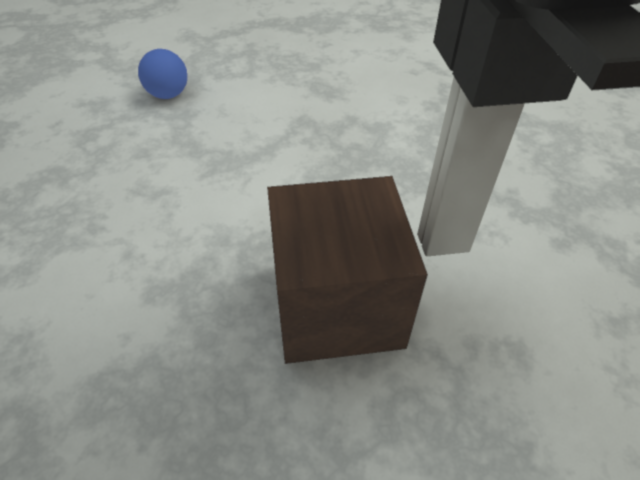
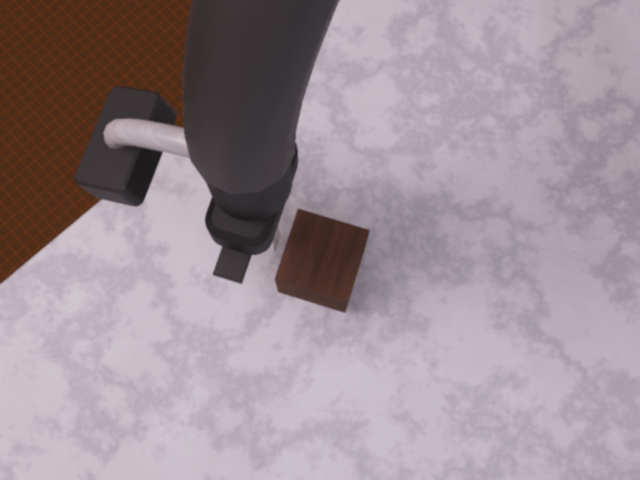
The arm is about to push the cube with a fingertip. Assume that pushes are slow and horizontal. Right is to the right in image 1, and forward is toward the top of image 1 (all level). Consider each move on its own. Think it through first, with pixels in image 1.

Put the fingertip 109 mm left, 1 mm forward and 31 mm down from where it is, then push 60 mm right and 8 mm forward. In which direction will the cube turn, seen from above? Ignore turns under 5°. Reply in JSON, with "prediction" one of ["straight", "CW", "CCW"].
Center of mass: (338, 269)
Path: (187, 287) to (319, 273)
Looking along the push, its line passes 15 mm left of the center of mass.
Pushing on the left turns it clockwise.
Answer: {"prediction": "CW"}

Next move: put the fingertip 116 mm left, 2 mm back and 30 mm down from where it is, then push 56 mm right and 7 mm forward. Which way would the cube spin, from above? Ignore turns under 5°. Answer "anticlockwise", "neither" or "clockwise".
Center of mass: (338, 269)
Path: (169, 290) to (297, 278)
Looking along the push, its line passes 13 mm left of the center of mass.
Pushing on the left turns it clockwise.
Answer: clockwise

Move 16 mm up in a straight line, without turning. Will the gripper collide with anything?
Path of the gripper's tip: (442, 244) to (451, 216)
Height above the table: 36 mm to 52 mm
Nothing is in the way.
Answer: No.

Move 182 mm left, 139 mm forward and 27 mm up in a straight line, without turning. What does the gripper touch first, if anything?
Path of the gripper's tip: (442, 244) to (78, 19)
Height above the table: 36 mm to 63 mm
After 10 mm, a finger hits the cube at (399, 232).
Answer: The cube

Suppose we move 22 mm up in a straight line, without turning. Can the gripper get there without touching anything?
Path of the gripper's tip: (442, 244) to (454, 204)
Height above the table: 36 mm to 58 mm
Nothing is in the way.
Answer: Yes

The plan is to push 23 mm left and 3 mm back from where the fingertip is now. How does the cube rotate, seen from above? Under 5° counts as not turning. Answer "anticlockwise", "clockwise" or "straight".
Center of mass: (338, 269)
Path: (442, 244) to (385, 250)
Looking along the push, its line passes 1 mm left of the center of mass.
That leaves almost no lever to turn it.
Answer: straight

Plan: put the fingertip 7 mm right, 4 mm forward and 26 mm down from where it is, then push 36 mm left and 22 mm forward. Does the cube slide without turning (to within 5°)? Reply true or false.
Center of mass: (338, 269)
Path: (445, 275) to (362, 238)
Looking along the push, its line passes 33 mm right of the center of mass.
Pushing on the right turns it counterclockwise.
Answer: false
